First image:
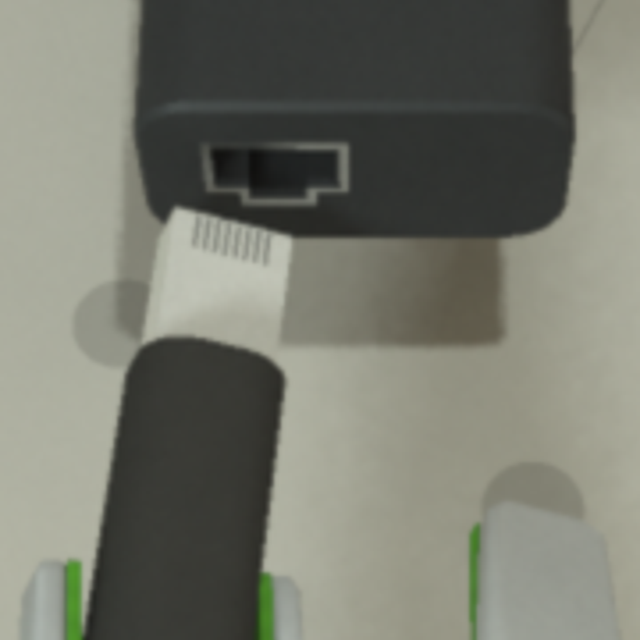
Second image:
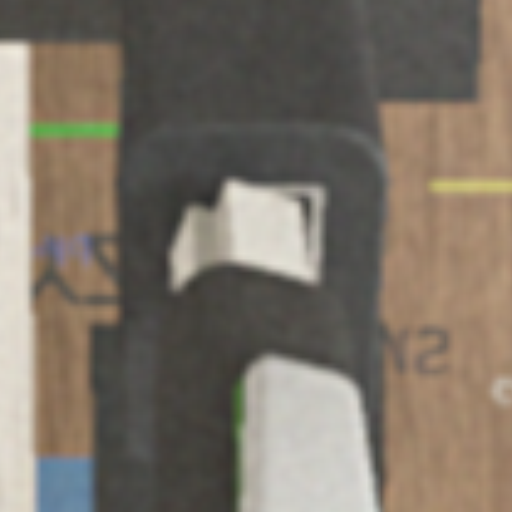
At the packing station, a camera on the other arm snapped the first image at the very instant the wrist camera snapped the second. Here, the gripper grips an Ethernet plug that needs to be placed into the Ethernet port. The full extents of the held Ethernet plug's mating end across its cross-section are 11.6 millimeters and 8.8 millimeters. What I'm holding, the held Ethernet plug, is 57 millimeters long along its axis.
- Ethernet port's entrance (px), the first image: (275, 168)
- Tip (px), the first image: (225, 236)
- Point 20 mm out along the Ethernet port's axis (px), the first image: (271, 353)
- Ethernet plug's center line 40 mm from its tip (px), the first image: (169, 622)
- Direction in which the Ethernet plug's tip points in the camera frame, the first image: [0.08, -0.89, 0.44]
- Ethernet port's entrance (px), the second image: (270, 250)
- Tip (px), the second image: (241, 244)
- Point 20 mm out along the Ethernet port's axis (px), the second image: (278, 389)
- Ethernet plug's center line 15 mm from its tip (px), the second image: (249, 337)
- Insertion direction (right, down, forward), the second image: [-0.02, -0.60, 0.80]
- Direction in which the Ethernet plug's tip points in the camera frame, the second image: [-0.04, -0.52, 0.85]
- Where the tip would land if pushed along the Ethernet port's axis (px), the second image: (239, 206)
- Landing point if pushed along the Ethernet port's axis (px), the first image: (227, 183)
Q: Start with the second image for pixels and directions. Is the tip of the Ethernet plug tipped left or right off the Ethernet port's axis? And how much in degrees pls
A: Left, 2°
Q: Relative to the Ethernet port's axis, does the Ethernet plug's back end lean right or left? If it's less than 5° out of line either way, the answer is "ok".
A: ok
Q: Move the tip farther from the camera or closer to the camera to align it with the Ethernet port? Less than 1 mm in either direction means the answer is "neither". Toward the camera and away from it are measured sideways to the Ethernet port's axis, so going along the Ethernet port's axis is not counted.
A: Farther
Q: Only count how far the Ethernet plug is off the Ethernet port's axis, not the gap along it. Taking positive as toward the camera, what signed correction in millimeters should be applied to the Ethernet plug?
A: -5.1 mm
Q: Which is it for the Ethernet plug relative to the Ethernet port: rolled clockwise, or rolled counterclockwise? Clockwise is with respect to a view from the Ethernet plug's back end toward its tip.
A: Clockwise
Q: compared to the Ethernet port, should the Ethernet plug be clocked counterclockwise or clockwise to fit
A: counterclockwise
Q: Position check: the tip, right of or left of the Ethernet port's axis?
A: Left
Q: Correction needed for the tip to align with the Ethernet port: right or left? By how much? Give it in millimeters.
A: Right, 2.6 mm
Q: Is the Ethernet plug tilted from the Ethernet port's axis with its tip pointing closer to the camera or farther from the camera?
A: Farther
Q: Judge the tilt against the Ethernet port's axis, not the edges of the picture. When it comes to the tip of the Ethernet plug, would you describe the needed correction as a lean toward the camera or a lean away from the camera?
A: Toward
